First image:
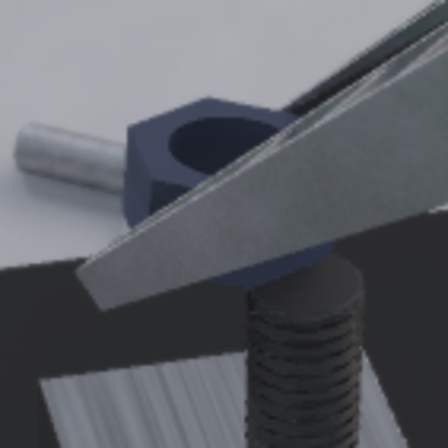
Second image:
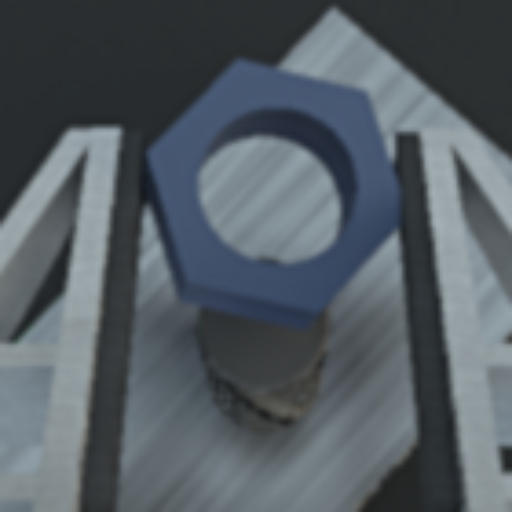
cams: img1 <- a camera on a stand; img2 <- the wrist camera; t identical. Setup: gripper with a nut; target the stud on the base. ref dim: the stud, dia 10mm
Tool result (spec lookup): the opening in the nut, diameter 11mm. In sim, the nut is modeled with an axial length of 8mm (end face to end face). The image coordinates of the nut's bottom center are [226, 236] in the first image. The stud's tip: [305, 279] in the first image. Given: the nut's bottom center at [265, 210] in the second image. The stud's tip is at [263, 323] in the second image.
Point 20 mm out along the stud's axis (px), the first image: [310, 76]
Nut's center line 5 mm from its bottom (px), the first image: [230, 184]
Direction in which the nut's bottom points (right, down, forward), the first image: [-0.07, 0.88, 0.47]
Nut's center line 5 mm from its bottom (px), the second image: [272, 195]
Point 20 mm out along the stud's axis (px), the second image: [262, 272]
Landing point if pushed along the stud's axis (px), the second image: [265, 213]
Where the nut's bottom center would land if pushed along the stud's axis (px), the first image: [225, 247]
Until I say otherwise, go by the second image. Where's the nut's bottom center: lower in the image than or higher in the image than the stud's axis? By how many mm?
8.1 mm higher
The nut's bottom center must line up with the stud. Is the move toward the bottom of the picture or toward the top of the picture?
Down
